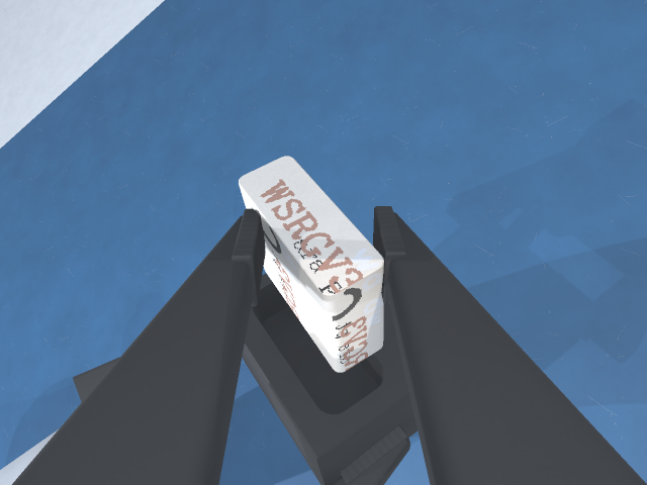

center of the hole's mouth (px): [313, 335]
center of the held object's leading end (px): [320, 303]
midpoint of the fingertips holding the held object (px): [318, 230]
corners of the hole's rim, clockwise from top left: [244, 299], [301, 265], [392, 377], [328, 422]
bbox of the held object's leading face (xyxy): [261, 243, 386, 376]
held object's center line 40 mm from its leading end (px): [306, 224]
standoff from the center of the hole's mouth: 18.2 mm
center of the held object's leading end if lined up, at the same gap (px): [308, 309]
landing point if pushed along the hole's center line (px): [324, 329]
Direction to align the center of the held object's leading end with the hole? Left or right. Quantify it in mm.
left, 4.3 mm
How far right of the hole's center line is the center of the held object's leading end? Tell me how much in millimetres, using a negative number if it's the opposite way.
4.3
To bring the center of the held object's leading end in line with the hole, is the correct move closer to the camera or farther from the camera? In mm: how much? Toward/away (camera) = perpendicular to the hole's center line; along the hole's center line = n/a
closer, 1.5 mm
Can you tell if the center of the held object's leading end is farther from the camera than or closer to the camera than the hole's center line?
farther
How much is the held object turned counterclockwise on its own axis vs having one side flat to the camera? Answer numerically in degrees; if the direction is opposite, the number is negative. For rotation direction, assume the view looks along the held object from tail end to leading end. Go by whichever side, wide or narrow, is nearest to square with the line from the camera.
23
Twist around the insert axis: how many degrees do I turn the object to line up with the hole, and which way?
2°, counterclockwise
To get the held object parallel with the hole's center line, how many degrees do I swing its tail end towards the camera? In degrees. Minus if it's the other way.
1
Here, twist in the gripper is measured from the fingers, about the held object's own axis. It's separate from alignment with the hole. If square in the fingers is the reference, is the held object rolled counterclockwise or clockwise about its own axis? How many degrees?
counterclockwise, 31°
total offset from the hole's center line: 4.5 mm
